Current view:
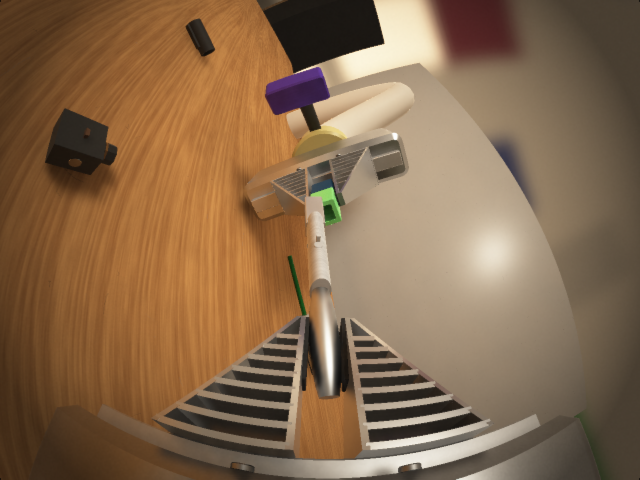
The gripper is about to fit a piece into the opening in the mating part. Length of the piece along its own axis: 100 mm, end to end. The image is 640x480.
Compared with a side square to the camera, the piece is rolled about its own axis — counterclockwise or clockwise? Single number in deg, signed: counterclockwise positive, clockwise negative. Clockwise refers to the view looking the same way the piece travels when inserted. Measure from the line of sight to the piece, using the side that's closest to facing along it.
-5
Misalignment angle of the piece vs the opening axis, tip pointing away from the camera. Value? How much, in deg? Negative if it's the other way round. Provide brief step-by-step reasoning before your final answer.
Tip at (313, 203)
50 mm back along its center line: (318, 274)
If it were straight, that would be at (308, 252)
The difference has a component of 24.3 px away from the camera
At about 2.01 px/mm, that's 24.3 / 2.01 = 12.1 mm
Its rear end leans asin(12.1 / 50) = 14° that way, so its tip points toward the camera
Answer: -14
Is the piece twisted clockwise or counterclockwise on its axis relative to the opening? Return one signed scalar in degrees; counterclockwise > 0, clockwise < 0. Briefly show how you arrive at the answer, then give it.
Across its tip, its midline runs from (305, 203) to (321, 203)
Matched to the opening, that would run from (305, 205) to (320, 200)
So it's rolled about 22° clockwise
Answer: -22
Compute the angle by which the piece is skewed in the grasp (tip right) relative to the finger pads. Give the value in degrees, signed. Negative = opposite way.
-5
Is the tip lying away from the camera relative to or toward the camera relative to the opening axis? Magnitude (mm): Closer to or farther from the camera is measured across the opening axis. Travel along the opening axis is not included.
Toward, 7.3 mm
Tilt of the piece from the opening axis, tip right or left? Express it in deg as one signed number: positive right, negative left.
-5
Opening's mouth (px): (325, 214)
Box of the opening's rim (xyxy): [314, 203, 336, 223]
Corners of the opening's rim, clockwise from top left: (314, 209), (330, 203), (336, 218), (320, 223)
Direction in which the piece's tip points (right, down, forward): [-0.07, -0.70, 0.71]
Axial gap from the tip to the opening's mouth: 2.1 mm
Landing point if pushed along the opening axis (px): (313, 201)
